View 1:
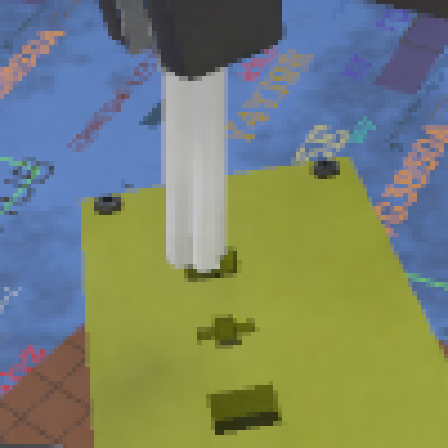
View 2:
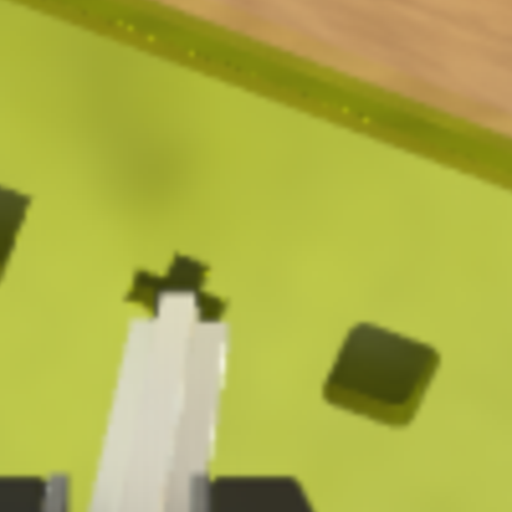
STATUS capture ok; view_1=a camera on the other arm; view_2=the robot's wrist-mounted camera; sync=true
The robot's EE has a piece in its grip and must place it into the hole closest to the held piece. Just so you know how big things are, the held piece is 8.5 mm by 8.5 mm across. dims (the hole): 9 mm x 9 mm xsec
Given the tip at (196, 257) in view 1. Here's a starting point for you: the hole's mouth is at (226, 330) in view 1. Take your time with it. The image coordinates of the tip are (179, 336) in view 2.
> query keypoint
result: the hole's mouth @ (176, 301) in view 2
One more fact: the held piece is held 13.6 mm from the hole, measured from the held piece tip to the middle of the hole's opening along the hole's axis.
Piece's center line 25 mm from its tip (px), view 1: (194, 103)
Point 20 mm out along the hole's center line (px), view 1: (209, 217)
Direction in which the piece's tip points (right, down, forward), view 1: [-0.08, 0.83, 0.55]
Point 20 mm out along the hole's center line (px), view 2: (164, 395)
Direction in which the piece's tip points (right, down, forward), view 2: [0.08, -0.54, 0.84]
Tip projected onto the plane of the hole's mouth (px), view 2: (186, 275)
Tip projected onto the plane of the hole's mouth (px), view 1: (208, 333)
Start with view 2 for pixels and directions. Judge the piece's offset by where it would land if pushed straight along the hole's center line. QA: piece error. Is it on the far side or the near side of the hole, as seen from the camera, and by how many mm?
Near side, 2.8 mm
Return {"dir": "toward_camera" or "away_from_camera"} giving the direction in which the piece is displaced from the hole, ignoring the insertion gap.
{"dir": "toward_camera"}
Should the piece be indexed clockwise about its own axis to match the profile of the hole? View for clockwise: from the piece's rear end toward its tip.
Yes
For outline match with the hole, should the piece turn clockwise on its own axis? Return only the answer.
Yes
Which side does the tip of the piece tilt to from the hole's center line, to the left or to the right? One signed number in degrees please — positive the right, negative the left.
+2
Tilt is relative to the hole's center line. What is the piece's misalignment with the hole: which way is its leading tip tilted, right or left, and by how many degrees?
Right, 2 degrees
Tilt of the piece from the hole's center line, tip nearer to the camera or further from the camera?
Nearer
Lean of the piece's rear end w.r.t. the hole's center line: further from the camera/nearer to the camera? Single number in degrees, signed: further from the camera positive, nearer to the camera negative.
+6
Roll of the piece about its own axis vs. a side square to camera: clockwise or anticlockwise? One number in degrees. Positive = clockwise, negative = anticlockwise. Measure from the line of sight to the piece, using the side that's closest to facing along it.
-10
